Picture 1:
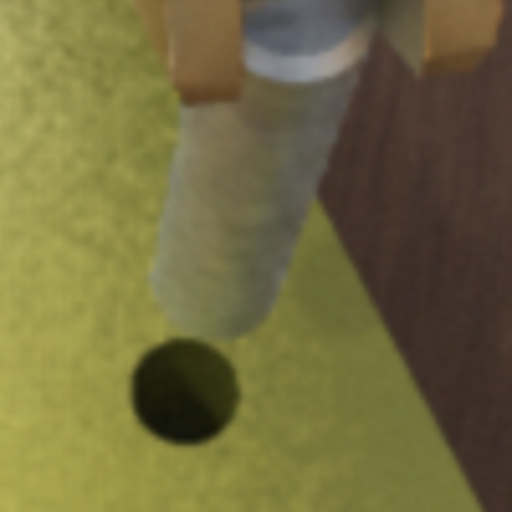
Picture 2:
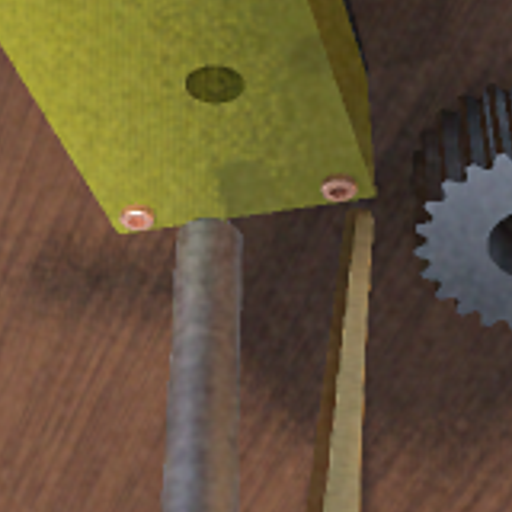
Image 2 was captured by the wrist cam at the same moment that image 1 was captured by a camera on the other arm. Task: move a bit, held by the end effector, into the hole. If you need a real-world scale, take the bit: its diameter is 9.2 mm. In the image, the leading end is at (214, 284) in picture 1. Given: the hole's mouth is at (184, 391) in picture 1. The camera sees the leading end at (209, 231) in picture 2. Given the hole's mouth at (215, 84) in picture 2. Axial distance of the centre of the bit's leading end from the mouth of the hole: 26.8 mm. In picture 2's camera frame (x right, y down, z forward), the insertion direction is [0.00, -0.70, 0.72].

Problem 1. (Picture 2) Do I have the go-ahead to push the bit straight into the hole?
Yes. It's lined up and straight, so guide it straight in.
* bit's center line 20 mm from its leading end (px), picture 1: (243, 176)
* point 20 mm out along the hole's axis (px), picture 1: (205, 315)
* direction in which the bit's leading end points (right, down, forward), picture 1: [-0.07, 0.45, 0.89]
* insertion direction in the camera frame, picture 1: [-0.07, 0.45, 0.89]
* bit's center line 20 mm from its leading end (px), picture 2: (204, 364)
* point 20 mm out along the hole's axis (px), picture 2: (211, 191)
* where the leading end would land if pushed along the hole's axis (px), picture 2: (215, 84)
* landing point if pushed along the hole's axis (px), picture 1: (184, 391)
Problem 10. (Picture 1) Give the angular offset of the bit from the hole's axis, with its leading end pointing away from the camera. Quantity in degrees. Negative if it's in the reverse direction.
0.0
